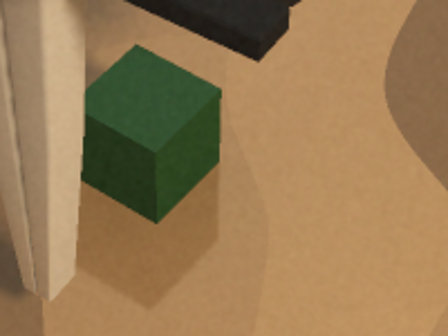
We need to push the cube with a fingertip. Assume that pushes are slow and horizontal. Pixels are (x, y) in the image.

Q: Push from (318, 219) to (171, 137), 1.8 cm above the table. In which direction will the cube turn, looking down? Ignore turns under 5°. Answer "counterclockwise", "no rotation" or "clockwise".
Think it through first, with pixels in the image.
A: In the image, it goes mostly left.
The center of mass is at (146, 133). Projected to the push's height, it's at (146, 123).
The push's line passes through the center of mass.
Pushing left, through the center of mass, slides it with almost no turn.
Answer: no rotation
